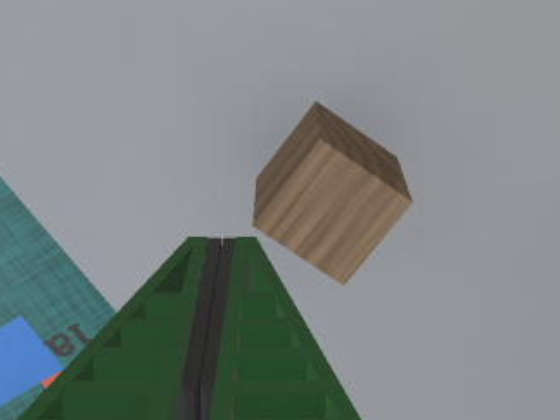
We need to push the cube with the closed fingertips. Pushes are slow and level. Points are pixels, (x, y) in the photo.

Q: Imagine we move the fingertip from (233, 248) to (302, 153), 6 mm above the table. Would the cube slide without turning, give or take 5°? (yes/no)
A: no
